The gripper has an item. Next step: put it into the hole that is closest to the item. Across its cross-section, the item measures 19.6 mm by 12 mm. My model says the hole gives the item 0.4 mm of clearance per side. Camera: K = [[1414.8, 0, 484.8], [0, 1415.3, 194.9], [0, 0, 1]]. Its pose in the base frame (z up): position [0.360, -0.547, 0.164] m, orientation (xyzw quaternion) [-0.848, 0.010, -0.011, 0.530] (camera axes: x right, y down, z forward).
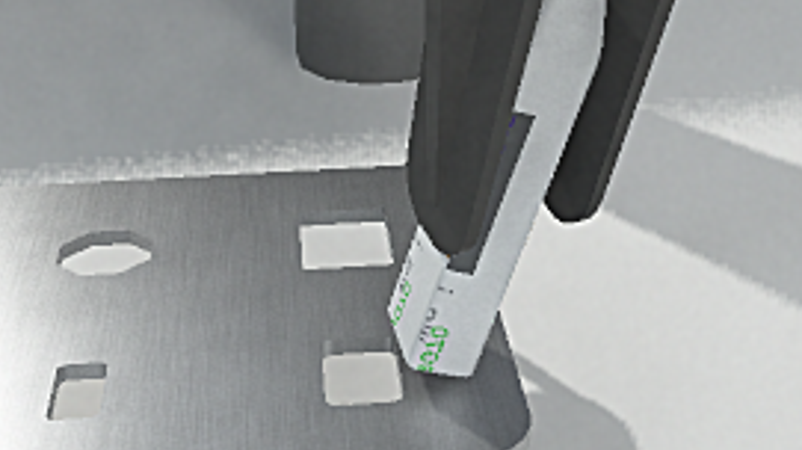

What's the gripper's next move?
Tilt the item's tail end 19° to the left, pivoting on its tip. Turn it 6° clockwise, as seen from its tail end. Move the item 11.4 mm to the left and 4.0 mm nearer to the camera. Then guide it straight in.
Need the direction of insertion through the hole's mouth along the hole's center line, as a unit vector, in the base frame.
[0.00, 0.00, -1.00]
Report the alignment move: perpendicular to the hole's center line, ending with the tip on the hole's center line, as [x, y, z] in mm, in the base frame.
[-11.2, -4.5, 0.0]
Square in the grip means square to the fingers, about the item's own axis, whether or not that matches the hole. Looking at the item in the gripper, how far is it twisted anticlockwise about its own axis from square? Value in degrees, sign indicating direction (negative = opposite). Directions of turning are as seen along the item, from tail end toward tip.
-17
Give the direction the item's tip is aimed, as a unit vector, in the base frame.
[-0.33, -0.04, -0.94]
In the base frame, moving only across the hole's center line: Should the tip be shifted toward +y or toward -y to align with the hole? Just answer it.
-y
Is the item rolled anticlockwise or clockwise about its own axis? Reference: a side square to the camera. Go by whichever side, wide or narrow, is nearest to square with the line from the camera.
Anticlockwise
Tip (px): (428, 344)
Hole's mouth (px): (361, 369)
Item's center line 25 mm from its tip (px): (476, 217)
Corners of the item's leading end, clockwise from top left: (389, 311), (445, 321), (468, 378), (409, 368)
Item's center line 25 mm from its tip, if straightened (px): (426, 213)
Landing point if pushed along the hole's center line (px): (428, 354)
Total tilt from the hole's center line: 19°
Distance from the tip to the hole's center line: 12.1 mm
